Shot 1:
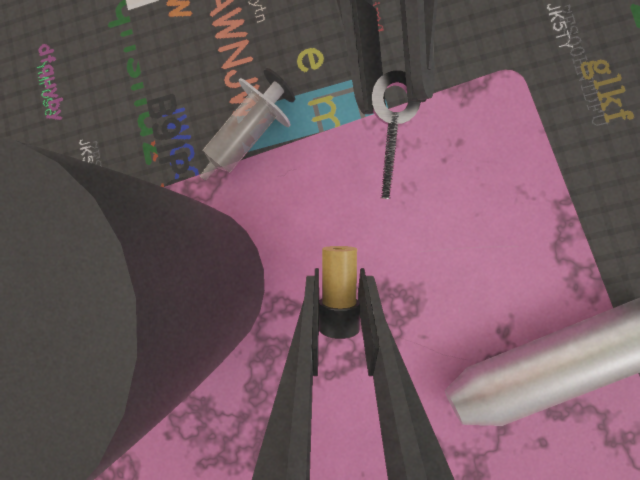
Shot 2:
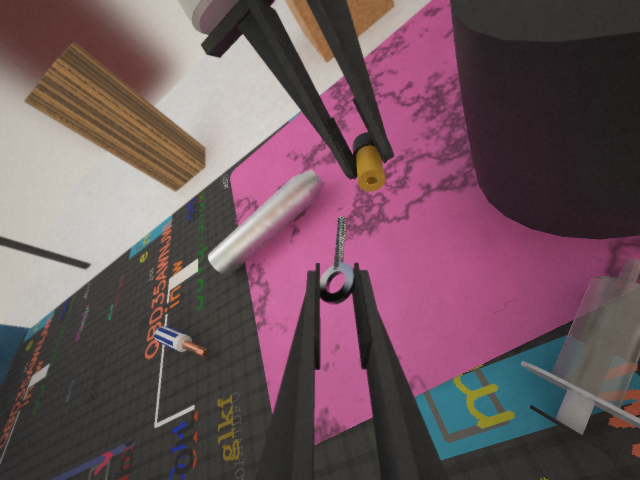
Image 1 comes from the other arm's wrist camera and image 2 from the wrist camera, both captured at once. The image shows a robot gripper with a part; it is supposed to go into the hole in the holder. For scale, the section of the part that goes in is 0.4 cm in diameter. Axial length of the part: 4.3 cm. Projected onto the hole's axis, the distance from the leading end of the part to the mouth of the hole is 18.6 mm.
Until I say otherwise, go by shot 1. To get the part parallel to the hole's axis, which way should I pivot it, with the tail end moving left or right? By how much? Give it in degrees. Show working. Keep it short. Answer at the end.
Tip at x=385, y=198
30 mm back along its center line: x=394, y=112
If it were straight, that would be at x=387, y=112
The difference has a component of 6.5 px right
At about 2.94 px/mm, that's 6.5 / 2.94 = 2.2 mm
Its tail end leans asin(2.2 / 30) = 4° that way, so its tip points left
Answer: left, 4°
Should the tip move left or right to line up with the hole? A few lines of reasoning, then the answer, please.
Tip at x=385, y=198, hole at x=339, y=248
Gap along the axis ≈ 18.6 mm
Pushed straight in, it lands at x=383, y=249
Its miss has a component of 44.3 px right
Scale that way ≈ 2.68 px/mm
Offset = 44.3 / 2.68 = 16.5 mm
Answer: left
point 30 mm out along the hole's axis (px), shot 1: x=340, y=167
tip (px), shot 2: x=341, y=218
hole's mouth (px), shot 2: x=371, y=181
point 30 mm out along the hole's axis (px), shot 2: x=377, y=226
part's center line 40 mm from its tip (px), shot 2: x=335, y=296
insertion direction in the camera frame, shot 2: [0.03, -0.77, 0.64]
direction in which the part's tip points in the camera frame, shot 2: [0.10, -0.78, 0.62]
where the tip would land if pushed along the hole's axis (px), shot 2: x=341, y=192
